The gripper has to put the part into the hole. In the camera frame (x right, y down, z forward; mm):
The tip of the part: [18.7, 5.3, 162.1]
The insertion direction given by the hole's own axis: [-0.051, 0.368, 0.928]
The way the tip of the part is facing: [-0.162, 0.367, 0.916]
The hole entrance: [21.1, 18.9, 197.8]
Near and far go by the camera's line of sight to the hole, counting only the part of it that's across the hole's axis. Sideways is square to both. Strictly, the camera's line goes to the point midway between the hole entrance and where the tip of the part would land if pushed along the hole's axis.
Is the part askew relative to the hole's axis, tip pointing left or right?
left
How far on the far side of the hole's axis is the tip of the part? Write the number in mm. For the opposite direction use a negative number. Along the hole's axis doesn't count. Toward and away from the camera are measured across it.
-2.5
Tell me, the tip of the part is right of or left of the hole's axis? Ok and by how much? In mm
3.6 mm left
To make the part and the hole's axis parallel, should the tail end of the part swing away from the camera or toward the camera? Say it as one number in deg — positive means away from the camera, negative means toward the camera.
-3
